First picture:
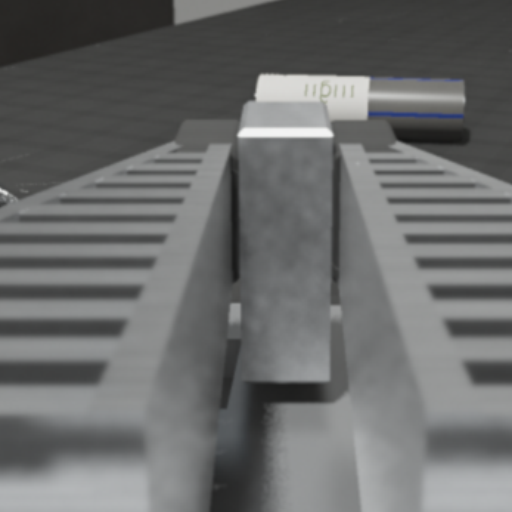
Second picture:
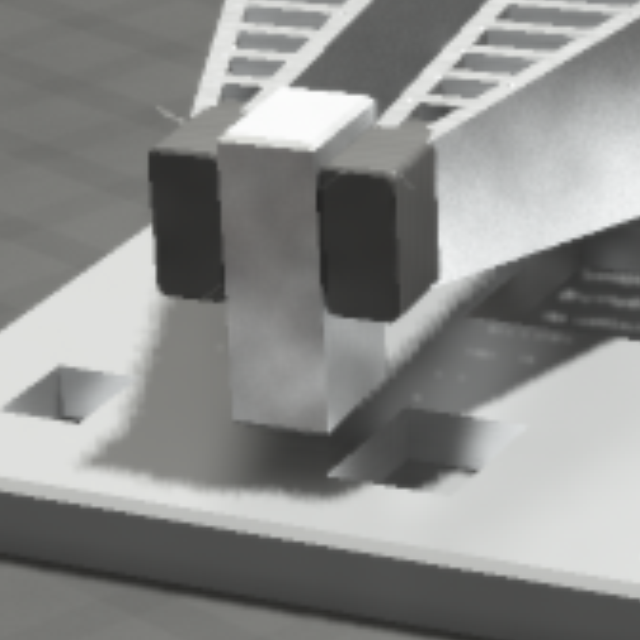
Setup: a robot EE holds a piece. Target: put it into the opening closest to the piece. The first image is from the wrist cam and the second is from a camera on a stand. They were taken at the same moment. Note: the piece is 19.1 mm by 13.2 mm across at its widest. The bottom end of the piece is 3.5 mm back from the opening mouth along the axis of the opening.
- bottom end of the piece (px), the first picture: [285, 356]
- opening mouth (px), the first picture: [181, 370]
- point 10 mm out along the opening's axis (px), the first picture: [179, 313]
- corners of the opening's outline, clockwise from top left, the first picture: [142, 336], [242, 339], [227, 409], [112, 405]
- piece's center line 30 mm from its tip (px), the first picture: [285, 175]
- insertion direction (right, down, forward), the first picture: [0.00, 0.96, 0.26]
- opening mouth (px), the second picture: [427, 450]
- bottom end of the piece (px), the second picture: [311, 404]
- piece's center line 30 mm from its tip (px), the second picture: [299, 185]
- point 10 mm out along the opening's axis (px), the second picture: [424, 378]
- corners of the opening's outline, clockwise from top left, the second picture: [325, 475], [405, 407], [528, 425], [450, 496]
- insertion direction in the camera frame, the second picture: [0.04, 0.89, 0.45]
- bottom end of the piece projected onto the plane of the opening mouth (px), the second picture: [312, 428]
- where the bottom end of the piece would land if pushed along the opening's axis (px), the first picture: [285, 376]
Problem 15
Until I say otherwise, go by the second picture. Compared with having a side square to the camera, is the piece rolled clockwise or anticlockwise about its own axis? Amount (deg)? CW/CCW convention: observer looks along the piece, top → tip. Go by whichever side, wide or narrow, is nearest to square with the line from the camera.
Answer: clockwise, 25°
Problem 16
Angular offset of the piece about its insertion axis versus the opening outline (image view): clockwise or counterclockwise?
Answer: counterclockwise
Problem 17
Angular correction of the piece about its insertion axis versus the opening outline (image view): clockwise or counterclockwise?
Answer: clockwise
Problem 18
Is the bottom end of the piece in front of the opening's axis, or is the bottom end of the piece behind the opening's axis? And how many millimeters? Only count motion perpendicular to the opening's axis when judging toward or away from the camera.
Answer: behind, 8.7 mm
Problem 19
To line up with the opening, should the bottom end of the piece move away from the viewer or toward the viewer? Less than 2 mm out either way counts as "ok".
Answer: toward
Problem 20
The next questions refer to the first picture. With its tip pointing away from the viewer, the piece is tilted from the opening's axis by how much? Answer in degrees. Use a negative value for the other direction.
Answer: 0
